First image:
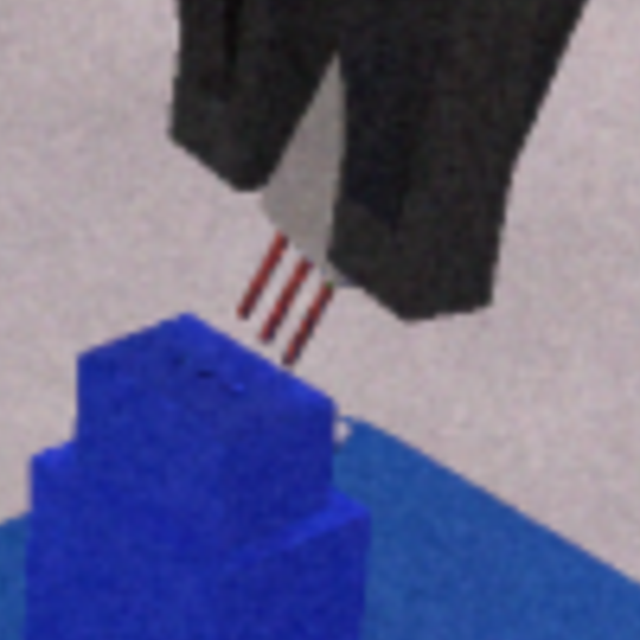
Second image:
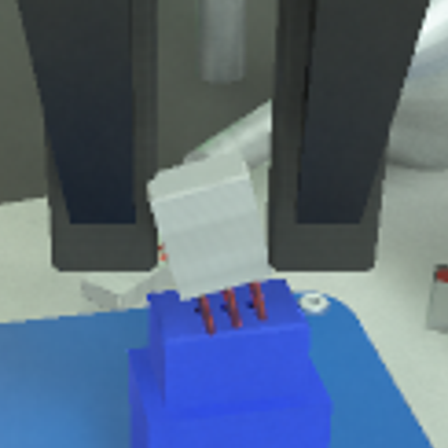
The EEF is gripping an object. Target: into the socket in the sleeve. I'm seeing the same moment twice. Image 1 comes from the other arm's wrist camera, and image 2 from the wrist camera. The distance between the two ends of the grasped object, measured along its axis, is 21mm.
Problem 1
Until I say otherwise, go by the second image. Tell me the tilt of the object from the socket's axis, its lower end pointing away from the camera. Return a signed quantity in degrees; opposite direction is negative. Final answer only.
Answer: 19.4

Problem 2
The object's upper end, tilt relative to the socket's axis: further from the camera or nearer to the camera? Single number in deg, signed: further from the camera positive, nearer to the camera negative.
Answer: -19.4

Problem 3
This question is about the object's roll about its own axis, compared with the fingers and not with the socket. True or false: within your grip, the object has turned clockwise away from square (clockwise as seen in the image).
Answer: False

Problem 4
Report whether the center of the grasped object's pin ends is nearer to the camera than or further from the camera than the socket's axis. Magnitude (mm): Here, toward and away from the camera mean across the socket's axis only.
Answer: 4.6 mm nearer

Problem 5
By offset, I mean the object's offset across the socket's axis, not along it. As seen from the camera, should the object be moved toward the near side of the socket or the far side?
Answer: far

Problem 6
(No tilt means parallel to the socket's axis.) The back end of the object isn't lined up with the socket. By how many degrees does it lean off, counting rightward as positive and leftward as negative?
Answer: -10.2°

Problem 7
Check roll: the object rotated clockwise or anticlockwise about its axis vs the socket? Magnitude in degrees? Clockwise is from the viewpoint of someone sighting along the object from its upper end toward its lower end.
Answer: 2.7° clockwise
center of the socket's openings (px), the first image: (207, 372)
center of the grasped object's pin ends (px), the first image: (264, 340)
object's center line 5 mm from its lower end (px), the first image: (297, 278)
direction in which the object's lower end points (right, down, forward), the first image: [-0.41, 0.75, 0.52]
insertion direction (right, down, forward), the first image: [-0.05, 0.83, 0.56]
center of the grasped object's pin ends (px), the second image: (236, 324)
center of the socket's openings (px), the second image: (227, 307)
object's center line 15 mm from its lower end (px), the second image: (208, 220)
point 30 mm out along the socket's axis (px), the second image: (230, 18)
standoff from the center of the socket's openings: 0.9 mm
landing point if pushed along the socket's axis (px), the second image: (236, 332)
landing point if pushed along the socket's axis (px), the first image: (263, 352)
